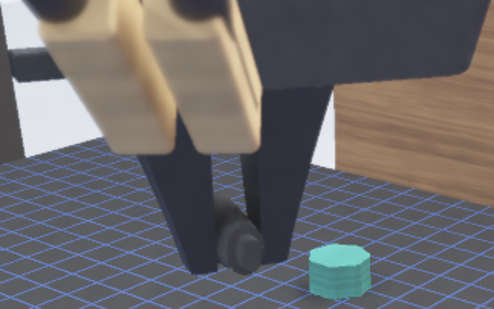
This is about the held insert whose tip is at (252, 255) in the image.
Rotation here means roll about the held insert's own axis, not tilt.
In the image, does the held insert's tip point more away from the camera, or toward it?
Toward
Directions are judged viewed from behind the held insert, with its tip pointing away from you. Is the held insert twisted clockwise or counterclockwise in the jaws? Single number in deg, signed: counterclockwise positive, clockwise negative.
+8
